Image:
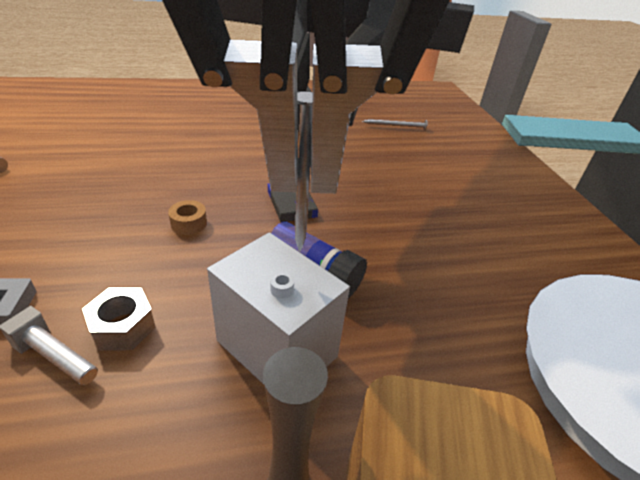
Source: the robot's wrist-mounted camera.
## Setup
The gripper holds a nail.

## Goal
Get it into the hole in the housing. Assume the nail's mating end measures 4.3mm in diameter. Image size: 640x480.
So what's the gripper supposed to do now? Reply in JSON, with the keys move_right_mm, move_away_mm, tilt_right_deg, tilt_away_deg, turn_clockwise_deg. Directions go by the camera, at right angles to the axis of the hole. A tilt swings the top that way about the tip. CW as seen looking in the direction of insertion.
{"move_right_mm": -6.1, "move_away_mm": -9.2, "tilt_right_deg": 0, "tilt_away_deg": -3, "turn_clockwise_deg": 0}

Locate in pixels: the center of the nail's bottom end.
(299, 251)

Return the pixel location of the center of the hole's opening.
(282, 280)

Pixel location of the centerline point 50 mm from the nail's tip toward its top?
(306, 126)

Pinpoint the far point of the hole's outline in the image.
(282, 274)

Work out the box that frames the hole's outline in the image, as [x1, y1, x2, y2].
[275, 275, 289, 285]

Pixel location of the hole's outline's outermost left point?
(275, 279)

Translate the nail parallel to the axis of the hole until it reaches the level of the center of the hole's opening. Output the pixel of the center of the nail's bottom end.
(299, 264)
